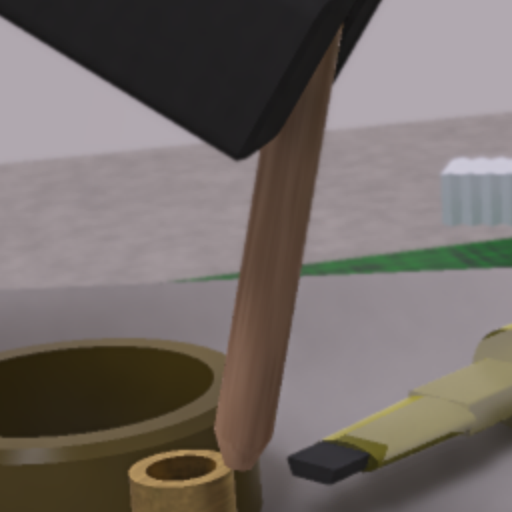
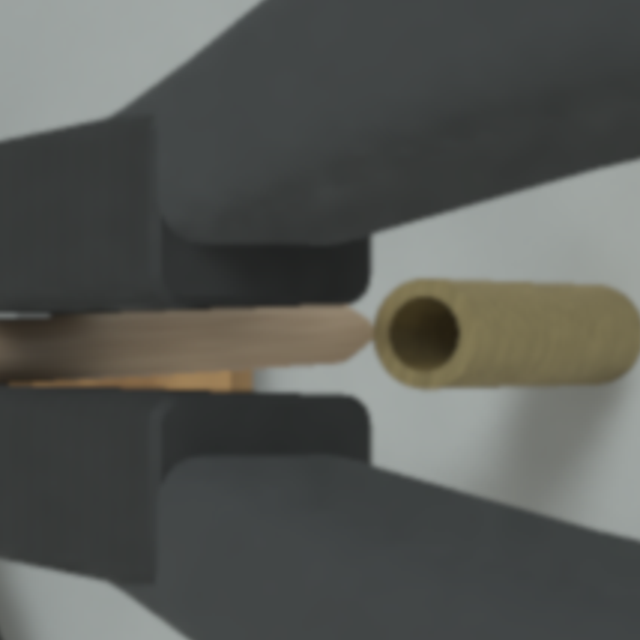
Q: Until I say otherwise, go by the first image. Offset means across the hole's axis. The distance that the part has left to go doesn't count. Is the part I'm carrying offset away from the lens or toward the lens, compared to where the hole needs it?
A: It's offset toward the lens.

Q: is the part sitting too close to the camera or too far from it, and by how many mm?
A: too close to the camera, 2 mm

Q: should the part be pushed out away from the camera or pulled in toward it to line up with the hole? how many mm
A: pushed out away from the camera, 2 mm

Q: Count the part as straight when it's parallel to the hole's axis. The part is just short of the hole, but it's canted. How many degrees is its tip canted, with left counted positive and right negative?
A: +12°

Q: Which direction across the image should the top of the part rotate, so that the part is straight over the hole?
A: Left

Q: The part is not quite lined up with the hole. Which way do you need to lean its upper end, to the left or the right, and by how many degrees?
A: To the left, 12°

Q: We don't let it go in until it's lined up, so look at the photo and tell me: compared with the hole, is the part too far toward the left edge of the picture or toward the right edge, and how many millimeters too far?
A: Toward the right edge, 4 mm

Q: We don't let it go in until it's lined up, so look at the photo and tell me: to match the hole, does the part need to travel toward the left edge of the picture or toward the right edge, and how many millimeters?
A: Toward the left edge, 4 mm

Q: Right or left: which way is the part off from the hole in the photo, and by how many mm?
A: Right, 4 mm
